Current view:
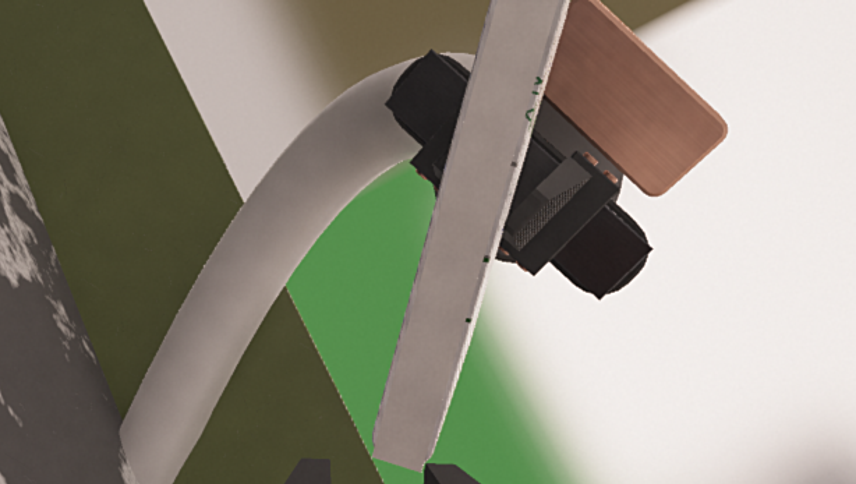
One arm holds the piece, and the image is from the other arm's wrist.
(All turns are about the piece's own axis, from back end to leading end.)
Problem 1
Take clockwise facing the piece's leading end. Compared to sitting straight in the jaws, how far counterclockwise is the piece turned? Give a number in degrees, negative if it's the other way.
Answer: 28
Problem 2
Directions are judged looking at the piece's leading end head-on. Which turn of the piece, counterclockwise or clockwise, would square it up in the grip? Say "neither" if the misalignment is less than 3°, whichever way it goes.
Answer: Clockwise
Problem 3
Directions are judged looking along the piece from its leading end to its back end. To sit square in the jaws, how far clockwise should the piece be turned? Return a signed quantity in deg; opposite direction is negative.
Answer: 28
